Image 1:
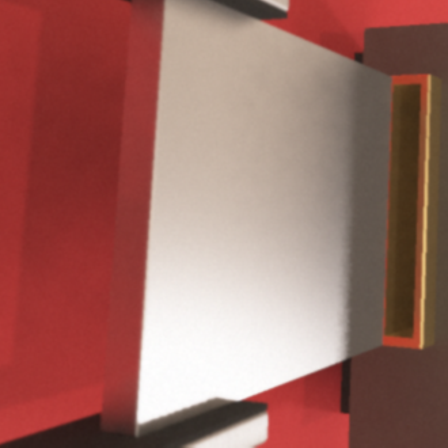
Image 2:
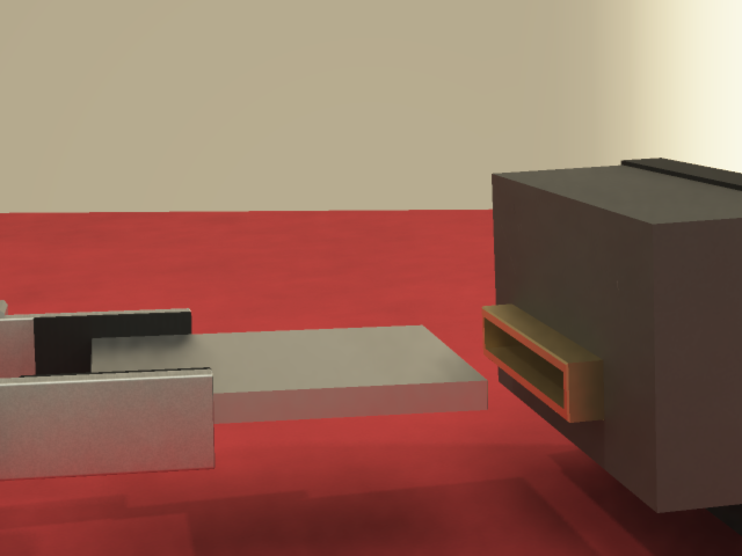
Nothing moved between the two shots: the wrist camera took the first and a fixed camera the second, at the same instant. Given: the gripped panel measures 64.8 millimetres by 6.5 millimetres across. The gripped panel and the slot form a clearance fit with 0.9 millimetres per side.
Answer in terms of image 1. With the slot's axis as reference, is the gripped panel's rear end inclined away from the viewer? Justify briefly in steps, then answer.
Leading end at [375, 208]
50 mm back along its center line: [263, 205]
If it were straight, that would be at [254, 205]
The difference has a component of 9.6 px toward the viewer
At about 4.54 px/mm, that's 9.6 / 4.54 = 2.1 mm
Its rear end leans asin(2.1 / 50) = 2° that way, so its leading end points away from the viewer
Answer: No
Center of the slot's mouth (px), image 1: [402, 208]
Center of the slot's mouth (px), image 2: [520, 359]
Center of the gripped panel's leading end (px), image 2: [452, 363]
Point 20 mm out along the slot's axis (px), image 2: [438, 366]
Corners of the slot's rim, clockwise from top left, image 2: [483, 316], [563, 371], [564, 409], [485, 348]
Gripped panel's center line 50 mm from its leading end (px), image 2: [242, 373]
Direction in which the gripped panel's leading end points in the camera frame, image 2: [0.98, -0.03, 0.18]
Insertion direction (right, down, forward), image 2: [0.98, -0.08, 0.17]
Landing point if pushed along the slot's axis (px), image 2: [520, 357]
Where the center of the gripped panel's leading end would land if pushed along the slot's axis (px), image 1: [404, 208]
